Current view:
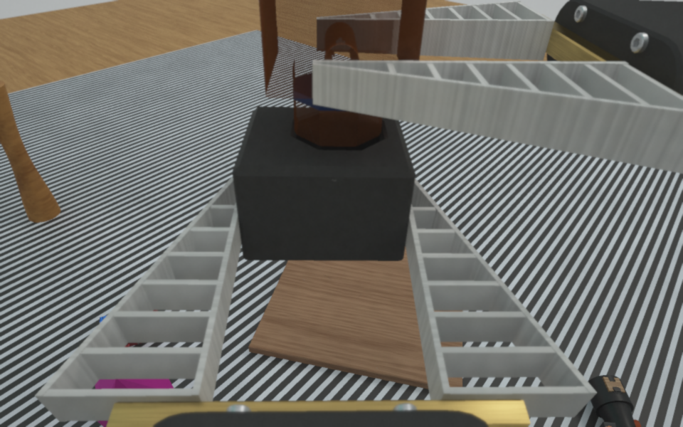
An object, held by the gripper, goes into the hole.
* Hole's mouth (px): (339, 128)
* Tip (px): (337, 128)
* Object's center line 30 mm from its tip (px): (339, 34)
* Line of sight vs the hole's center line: 65 degrees
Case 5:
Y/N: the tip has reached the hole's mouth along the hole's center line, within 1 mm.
Yes
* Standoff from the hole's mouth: 0 mm
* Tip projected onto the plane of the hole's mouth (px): (337, 128)
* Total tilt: 0 degrees
